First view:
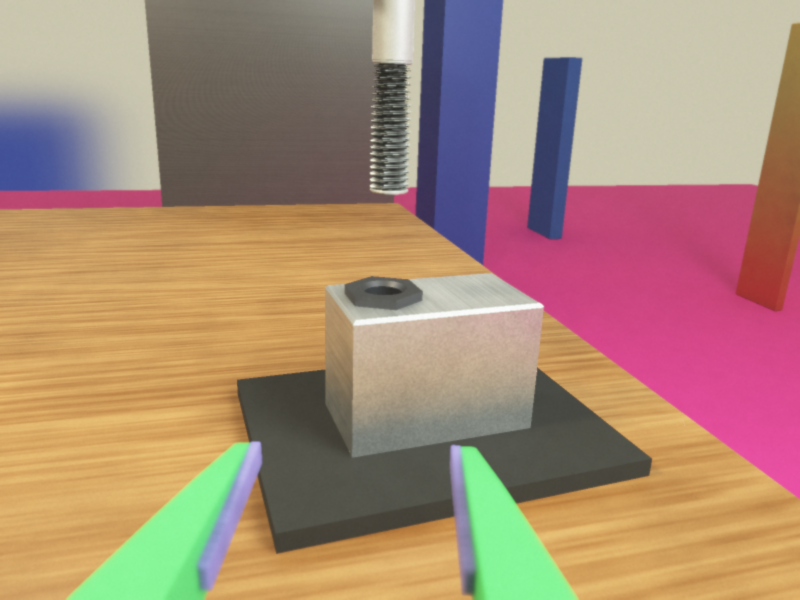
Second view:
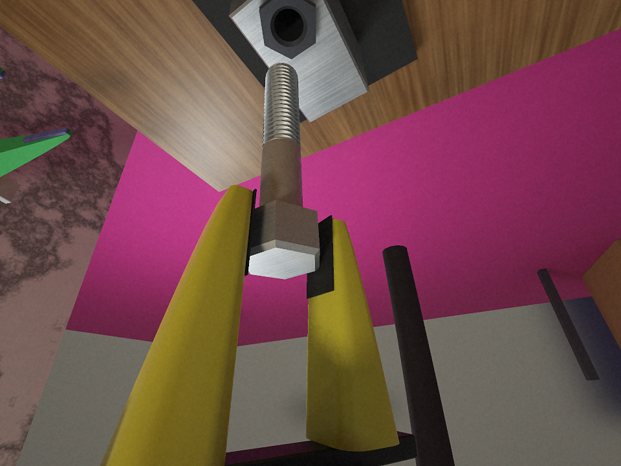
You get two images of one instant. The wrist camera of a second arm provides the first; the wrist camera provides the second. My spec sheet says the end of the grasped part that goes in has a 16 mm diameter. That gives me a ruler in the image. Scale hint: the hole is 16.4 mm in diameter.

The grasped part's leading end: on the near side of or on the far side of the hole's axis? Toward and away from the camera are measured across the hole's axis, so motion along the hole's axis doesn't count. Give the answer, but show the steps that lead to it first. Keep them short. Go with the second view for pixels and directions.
The second view: tip at (282, 77), hole at (288, 27)
The first view: tip at (388, 191), hole at (383, 287)
Let g be the gap along the axis, d the offset away from the second view's camera, and s the offset to the right in the second view
s ≈ -3.7 mm
In the second view it looks 20.1 mm out along the axis: 0.42 g + 0.91 d + 0.02 s = 20.1
In the first view it looks 39.1 mm out along the axis: 0.95 g - 0.09 d + 0.3 s = 39.1
Solving: g = 42.6 mm, d = 2.5 mm
Answer: Far side
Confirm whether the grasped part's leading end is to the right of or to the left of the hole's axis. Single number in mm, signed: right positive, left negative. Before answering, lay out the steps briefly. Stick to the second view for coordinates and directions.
Tip at (282, 77), hole at (288, 27)
Gap along the axis ≈ 42.5 mm
Pushed straight in, it lands at (282, 32)
Its miss has a component of 6.6 px left
Scale that way ≈ 1.81 px/mm
Offset = 6.6 / 1.81 = 3.6 mm
Answer: -3.6
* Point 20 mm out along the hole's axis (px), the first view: (384, 242)
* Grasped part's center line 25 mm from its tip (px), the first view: (390, 127)
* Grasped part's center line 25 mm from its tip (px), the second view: (281, 111)
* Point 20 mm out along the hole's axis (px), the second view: (289, 47)
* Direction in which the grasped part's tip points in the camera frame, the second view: [-0.04, -0.87, 0.49]
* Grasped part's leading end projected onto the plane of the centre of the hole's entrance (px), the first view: (386, 290)
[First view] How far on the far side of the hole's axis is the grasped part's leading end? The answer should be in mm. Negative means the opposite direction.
-4.2
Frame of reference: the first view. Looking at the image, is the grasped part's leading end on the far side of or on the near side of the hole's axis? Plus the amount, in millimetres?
4.2 mm to the near side
